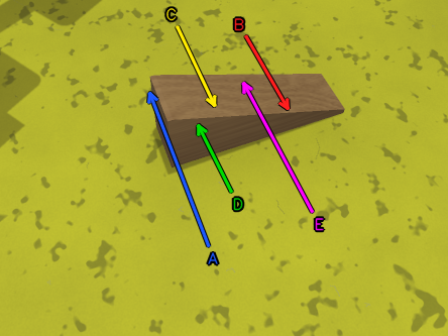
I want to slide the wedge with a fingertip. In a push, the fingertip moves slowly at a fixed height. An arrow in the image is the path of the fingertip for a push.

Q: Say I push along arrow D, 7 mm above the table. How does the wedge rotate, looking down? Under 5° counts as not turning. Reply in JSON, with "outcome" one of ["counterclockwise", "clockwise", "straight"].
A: {"outcome": "clockwise"}
